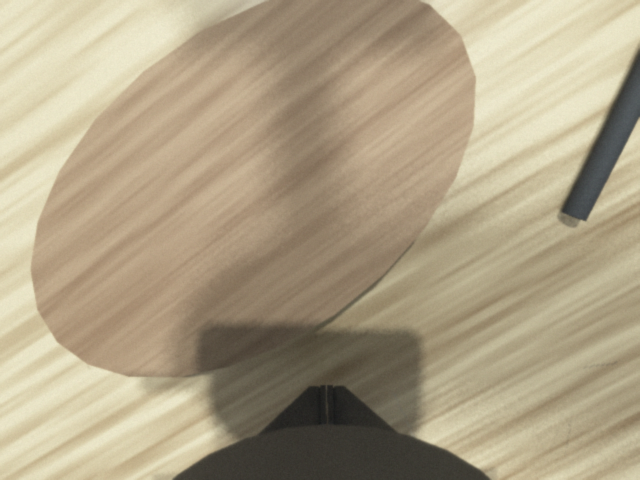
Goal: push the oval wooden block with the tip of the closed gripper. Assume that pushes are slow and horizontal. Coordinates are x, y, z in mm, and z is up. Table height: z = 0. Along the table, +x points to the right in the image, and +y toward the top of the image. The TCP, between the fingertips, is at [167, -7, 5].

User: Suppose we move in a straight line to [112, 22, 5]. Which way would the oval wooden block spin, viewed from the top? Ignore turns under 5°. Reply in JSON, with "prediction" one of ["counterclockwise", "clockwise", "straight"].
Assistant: {"prediction": "clockwise"}

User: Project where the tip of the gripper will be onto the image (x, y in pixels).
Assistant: [125, 293]

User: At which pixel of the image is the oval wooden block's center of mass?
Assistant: [249, 195]

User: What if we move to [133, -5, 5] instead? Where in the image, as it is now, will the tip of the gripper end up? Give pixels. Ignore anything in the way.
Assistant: [208, 386]

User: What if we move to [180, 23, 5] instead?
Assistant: [378, 288]
